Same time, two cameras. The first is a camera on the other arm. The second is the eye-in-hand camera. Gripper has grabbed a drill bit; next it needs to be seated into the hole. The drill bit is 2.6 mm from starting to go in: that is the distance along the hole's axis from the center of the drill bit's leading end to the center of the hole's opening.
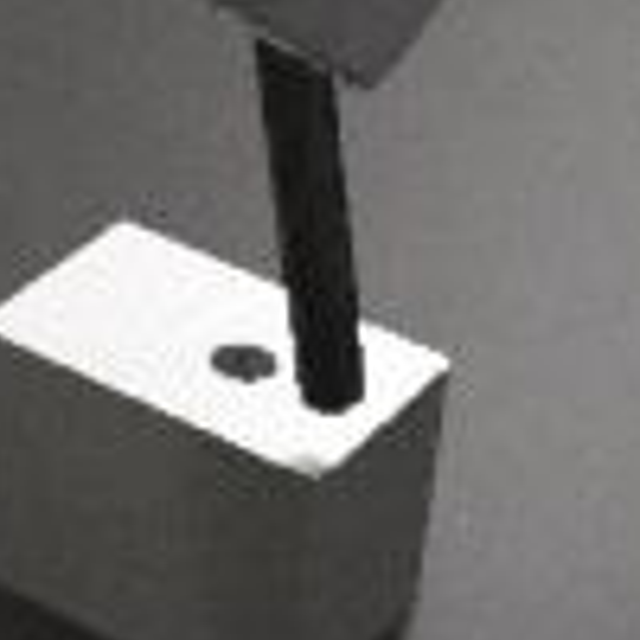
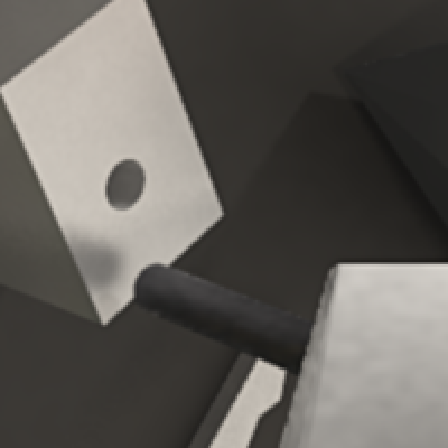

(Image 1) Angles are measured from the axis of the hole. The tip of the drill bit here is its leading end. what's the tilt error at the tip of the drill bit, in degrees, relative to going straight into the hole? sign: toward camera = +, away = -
-2°

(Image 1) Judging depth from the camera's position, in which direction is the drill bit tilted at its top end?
Toward the camera's position

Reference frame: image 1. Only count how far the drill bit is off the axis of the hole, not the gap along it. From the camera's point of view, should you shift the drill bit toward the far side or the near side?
The far side

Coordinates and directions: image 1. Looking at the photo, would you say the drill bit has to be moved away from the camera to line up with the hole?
Yes

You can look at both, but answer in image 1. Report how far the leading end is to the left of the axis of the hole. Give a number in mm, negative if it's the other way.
-5.8

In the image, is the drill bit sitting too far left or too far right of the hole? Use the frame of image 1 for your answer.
Right

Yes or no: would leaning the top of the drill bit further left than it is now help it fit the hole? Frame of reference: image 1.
no

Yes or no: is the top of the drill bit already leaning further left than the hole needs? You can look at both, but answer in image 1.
yes
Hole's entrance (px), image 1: (243, 361)
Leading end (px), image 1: (333, 399)
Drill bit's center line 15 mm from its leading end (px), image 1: (309, 194)
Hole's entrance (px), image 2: (125, 184)
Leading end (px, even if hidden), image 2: (151, 286)
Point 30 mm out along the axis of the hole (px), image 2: (390, 271)
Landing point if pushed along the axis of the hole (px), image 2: (131, 278)
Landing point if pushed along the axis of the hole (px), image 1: (329, 434)

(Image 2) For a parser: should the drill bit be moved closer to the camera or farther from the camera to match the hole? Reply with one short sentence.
It should be moved closer to the camera.

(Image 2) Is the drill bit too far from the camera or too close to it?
Too far from the camera, by 4.7 mm.

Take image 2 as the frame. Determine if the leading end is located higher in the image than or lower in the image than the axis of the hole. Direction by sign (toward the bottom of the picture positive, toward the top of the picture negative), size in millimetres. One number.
7.7

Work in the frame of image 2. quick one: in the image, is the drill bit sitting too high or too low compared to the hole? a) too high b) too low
b
